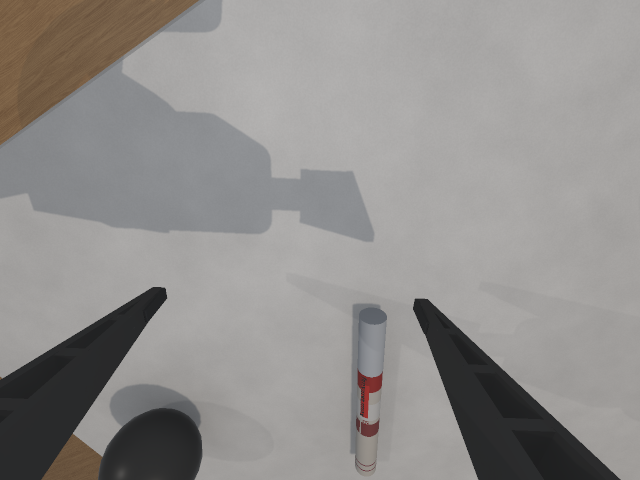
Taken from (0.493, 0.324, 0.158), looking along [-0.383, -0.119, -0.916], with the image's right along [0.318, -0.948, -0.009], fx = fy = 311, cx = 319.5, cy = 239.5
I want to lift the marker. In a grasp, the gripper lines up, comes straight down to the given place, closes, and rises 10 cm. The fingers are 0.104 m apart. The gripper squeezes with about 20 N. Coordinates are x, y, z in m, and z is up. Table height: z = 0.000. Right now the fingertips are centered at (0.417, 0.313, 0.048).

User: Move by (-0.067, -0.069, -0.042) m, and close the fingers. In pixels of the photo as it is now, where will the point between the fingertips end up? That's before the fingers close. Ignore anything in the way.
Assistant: (370, 371)

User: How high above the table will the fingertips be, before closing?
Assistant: 0.006 m

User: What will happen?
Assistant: It's held firmly, and lifts cleanly.
